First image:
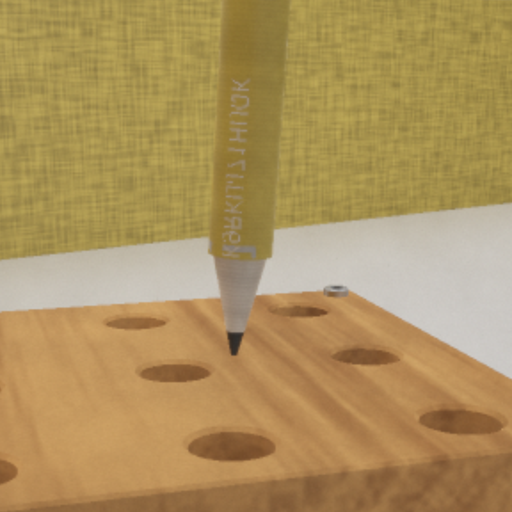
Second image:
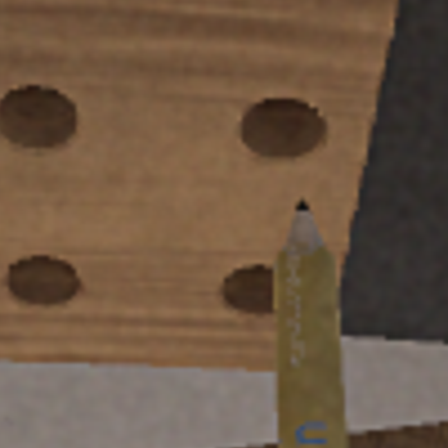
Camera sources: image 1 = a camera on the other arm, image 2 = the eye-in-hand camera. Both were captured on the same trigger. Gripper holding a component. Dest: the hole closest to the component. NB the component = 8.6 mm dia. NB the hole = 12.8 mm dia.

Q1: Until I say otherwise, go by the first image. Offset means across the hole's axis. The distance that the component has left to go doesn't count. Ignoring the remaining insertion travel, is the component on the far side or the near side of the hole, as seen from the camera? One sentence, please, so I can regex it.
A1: It is on the near side.
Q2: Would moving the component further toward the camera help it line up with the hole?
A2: No
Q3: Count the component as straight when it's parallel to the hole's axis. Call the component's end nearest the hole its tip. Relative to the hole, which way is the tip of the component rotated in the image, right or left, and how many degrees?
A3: Left, 3 degrees
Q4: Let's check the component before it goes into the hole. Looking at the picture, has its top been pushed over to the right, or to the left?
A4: Right
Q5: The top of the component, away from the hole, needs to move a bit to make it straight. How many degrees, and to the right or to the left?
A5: 3° to the left
